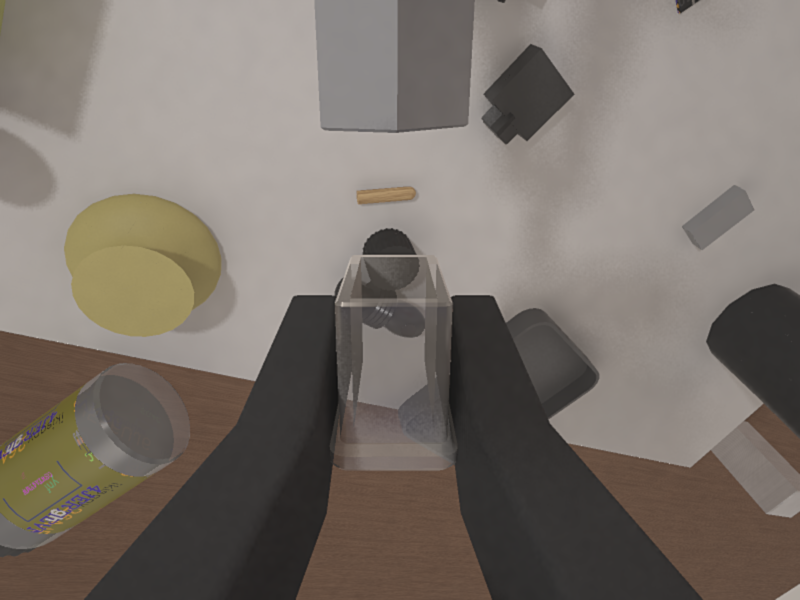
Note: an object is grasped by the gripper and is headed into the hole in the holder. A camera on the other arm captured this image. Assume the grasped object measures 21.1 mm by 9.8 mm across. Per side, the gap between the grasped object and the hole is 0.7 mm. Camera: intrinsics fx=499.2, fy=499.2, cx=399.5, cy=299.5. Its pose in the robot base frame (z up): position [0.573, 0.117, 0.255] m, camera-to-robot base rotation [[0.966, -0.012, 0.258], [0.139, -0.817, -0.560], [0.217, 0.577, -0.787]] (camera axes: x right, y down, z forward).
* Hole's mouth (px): (393, 274)
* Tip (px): (402, 128)
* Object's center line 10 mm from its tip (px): (402, 39)
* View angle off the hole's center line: 74°
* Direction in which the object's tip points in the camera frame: [-0.01, 0.93, 0.36]
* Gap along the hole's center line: 0.0207 m
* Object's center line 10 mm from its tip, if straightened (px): (402, 39)
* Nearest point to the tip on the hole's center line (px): (393, 128)
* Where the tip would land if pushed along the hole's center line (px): (401, 285)
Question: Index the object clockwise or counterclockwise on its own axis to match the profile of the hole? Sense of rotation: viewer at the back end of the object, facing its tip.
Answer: Counterclockwise
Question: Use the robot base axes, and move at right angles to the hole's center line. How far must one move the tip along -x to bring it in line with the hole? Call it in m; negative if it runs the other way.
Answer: -0.0003
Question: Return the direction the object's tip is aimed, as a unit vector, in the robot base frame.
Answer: [0.08, -0.97, 0.25]
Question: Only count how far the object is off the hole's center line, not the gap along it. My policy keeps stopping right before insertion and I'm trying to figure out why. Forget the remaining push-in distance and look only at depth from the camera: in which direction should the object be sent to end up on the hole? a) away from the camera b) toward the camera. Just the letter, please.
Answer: a
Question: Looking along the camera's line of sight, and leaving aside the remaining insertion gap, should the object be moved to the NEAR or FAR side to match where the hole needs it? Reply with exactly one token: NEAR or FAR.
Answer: FAR
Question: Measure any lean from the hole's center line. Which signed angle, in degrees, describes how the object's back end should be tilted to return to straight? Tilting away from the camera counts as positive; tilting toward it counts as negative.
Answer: +3°
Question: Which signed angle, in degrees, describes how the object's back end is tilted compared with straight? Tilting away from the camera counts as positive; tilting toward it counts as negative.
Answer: -3°
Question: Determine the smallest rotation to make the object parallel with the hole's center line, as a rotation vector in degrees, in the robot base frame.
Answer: [-3, 0, 0]
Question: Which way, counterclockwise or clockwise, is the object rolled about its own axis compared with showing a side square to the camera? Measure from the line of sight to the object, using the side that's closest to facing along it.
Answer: Clockwise
